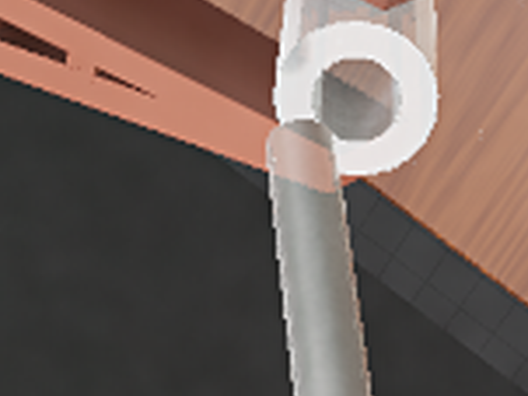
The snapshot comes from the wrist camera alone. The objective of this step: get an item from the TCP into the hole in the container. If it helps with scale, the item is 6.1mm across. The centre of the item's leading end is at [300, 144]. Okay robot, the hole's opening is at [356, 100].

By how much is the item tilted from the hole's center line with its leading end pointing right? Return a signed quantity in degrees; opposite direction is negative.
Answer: -8.6
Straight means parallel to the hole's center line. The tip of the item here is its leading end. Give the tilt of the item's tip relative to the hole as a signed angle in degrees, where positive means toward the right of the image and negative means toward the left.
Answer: -8.6°
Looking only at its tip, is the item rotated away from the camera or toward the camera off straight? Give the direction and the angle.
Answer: Toward the camera, 18.0°
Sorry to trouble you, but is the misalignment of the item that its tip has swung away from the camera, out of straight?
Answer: No
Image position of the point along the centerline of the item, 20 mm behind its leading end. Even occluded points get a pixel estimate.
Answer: [323, 319]
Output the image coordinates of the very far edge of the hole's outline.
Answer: [353, 142]
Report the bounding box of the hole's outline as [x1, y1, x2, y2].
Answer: [311, 57, 401, 142]
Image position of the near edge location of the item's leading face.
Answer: [303, 118]
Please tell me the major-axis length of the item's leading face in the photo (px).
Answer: 69 px
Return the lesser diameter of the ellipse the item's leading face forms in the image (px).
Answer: 50 px
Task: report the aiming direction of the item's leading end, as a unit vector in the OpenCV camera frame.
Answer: [-0.13, -0.84, 0.53]
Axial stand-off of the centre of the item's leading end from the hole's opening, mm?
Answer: 9 mm
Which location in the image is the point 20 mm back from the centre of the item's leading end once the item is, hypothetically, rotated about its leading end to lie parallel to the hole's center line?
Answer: [289, 258]
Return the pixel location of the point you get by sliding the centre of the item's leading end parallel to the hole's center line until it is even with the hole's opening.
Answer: [304, 98]
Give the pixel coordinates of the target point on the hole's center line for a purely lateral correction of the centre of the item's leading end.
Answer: [354, 146]
